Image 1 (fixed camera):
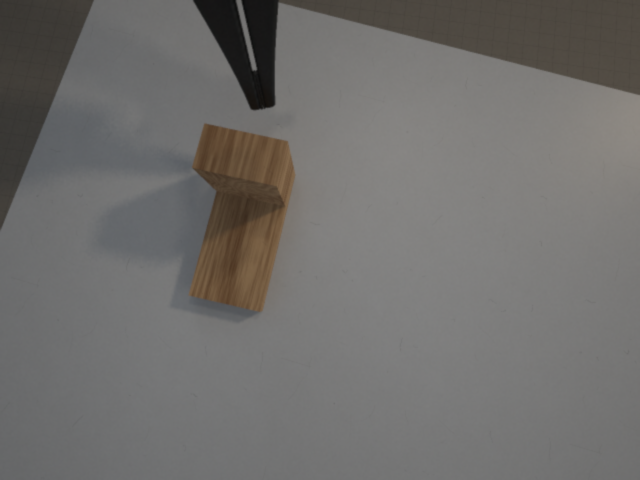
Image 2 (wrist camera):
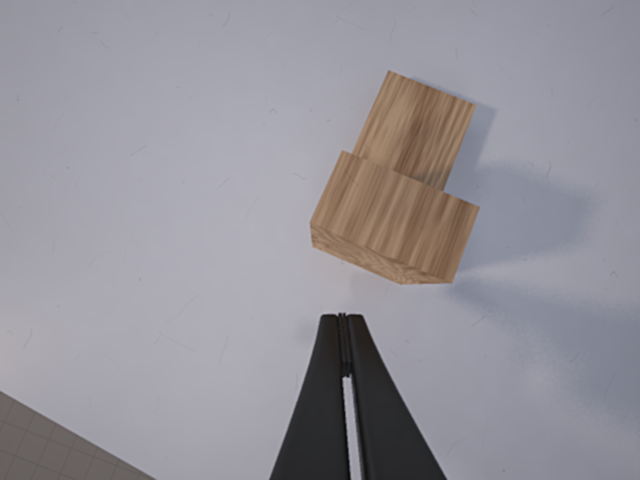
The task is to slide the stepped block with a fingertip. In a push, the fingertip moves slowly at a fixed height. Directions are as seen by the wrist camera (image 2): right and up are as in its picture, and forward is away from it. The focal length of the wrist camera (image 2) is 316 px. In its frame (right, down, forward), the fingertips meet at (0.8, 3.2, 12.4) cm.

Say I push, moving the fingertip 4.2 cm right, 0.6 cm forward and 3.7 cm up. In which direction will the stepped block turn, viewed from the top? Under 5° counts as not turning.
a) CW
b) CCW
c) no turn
b

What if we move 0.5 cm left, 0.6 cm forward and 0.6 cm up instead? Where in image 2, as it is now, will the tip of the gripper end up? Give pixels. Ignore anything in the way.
(329, 301)

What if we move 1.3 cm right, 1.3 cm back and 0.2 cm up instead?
(379, 325)

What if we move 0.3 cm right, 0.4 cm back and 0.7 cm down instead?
(350, 340)

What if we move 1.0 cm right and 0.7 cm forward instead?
(363, 316)
